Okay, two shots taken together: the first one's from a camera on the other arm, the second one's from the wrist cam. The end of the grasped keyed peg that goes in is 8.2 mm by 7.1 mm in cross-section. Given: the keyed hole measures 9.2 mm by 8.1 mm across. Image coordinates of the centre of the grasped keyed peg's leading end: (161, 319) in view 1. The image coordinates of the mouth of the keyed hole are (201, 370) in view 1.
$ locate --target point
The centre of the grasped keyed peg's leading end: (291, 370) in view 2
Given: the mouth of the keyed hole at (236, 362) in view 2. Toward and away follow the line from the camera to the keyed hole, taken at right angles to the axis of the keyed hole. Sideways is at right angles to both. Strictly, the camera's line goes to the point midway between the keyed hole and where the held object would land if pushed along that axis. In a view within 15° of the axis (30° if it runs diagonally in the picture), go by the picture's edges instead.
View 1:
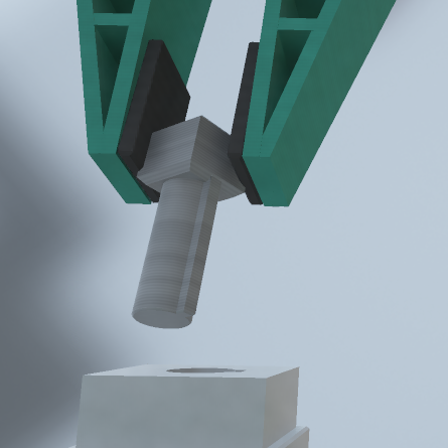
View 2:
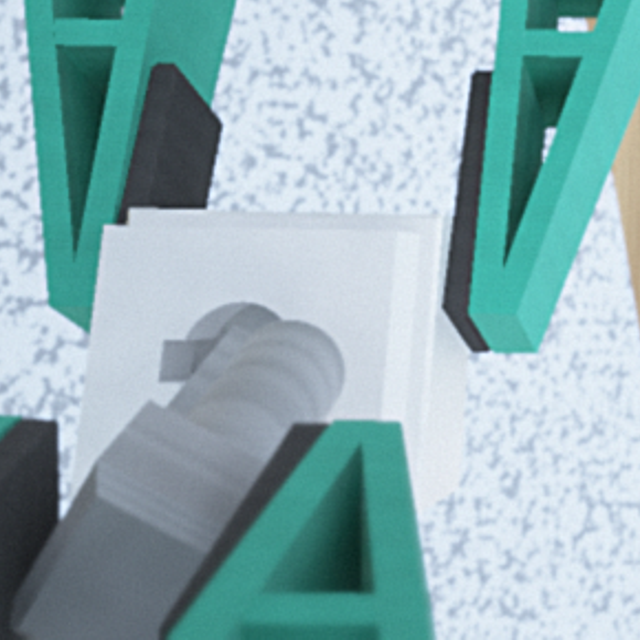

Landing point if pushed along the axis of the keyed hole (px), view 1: (157, 369)
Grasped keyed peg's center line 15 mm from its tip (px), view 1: (185, 212)
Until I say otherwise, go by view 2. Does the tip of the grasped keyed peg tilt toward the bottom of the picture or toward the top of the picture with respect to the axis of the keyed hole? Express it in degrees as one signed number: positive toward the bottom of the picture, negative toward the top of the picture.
-21
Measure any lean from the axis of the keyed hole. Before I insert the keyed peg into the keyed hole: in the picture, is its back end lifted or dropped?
Dropped
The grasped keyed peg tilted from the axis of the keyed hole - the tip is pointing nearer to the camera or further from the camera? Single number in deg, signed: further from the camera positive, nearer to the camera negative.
-3
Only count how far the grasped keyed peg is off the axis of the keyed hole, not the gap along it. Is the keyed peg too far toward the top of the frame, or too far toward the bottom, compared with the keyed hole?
Too far toward the bottom
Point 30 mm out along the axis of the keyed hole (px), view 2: (56, 386)
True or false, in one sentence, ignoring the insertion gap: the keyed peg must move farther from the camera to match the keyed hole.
True, it must move farther from the camera.
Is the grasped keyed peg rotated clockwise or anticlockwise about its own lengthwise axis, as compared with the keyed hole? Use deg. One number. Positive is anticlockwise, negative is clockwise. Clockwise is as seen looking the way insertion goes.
-29
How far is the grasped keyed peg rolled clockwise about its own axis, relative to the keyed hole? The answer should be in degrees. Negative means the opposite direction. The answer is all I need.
29
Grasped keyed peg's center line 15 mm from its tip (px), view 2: (213, 481)
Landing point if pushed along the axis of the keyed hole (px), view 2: (316, 366)
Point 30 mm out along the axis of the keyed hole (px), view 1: (218, 131)
